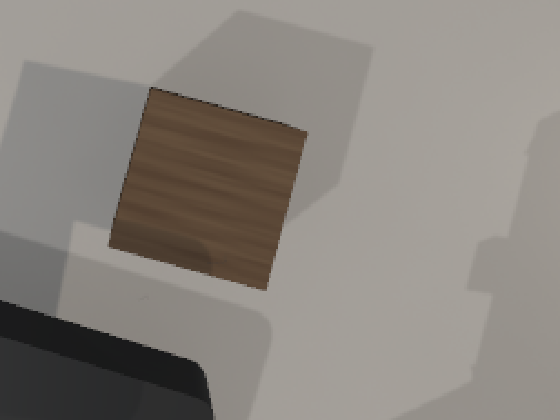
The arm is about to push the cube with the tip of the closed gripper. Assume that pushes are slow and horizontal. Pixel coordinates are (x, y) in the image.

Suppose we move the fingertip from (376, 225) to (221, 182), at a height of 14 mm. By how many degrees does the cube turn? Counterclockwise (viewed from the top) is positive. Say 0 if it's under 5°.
0

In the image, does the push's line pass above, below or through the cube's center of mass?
Through it

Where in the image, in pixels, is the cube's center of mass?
(202, 179)

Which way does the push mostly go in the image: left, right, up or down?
left
